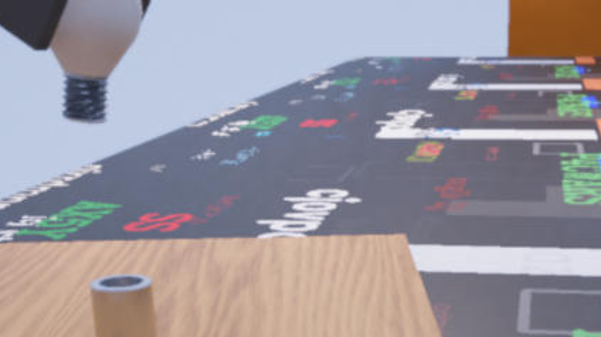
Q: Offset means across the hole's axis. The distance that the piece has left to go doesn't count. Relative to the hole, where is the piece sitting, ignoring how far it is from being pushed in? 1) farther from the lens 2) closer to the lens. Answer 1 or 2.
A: 2
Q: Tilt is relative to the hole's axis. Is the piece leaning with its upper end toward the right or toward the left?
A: Its upper end is leaning toward the right.
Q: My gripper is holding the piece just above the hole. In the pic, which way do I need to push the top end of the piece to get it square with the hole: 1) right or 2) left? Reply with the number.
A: 2
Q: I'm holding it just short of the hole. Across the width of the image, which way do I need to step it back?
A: To the right.
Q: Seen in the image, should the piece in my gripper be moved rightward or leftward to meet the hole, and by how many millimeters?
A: Rightward, 5.4 mm
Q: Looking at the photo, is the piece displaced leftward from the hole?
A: Yes
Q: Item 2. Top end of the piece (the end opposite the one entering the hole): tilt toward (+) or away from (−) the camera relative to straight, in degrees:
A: 5°
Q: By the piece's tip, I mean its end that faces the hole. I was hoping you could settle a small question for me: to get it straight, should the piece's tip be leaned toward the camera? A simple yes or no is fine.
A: Yes
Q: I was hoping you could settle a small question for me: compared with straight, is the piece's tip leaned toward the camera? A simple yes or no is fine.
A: No
